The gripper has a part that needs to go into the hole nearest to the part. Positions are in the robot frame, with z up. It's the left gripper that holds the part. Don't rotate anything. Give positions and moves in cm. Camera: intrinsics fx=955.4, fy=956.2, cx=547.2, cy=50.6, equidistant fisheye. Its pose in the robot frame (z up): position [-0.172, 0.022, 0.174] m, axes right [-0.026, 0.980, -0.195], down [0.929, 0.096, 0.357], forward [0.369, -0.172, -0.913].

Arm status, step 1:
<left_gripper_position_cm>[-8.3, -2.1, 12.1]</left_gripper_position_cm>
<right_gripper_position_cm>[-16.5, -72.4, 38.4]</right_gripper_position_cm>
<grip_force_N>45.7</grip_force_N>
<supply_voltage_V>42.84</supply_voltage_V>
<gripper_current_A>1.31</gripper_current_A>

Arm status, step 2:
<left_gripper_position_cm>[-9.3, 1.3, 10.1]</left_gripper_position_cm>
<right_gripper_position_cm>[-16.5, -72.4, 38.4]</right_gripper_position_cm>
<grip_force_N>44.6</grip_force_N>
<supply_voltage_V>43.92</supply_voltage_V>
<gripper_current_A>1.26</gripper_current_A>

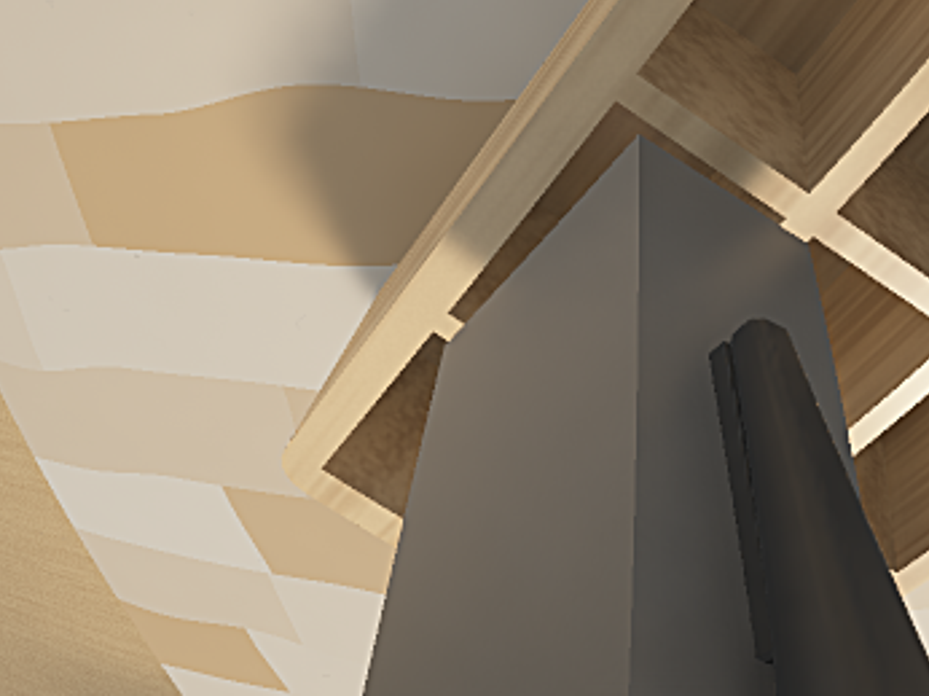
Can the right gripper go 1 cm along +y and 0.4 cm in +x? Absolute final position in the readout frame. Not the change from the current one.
[-16.1, -71.4, 38.4]

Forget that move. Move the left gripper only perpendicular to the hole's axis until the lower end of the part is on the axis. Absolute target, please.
[-9.0, 1.0, 10.1]
